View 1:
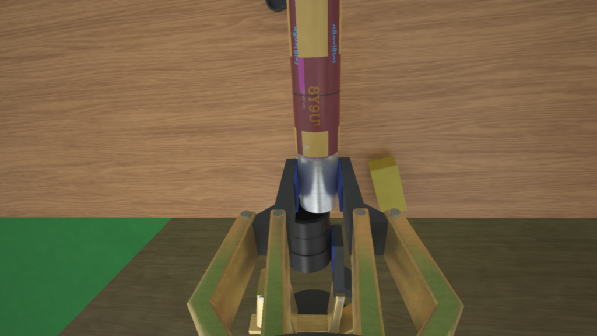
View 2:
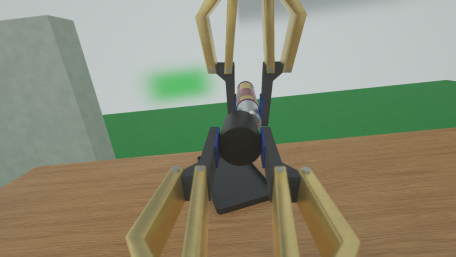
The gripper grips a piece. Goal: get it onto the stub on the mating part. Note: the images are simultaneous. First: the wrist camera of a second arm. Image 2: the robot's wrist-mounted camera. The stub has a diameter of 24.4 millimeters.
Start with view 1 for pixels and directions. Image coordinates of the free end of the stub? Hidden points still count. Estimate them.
[318, 204]
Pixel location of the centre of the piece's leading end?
[306, 208]
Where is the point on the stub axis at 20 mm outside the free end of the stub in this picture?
[319, 228]
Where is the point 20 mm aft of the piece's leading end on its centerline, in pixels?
[307, 231]
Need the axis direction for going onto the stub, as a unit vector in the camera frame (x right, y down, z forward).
[-0.05, -0.89, -0.46]
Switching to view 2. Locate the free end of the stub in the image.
[248, 123]
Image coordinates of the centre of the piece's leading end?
[239, 126]
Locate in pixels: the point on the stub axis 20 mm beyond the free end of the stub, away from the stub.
[249, 132]
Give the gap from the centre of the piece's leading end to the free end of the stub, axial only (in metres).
0.0043
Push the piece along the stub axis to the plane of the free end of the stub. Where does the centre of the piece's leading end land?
[239, 124]
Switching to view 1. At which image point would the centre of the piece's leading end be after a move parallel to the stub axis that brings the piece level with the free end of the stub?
[306, 203]
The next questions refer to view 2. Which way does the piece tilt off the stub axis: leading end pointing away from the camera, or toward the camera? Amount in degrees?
0°
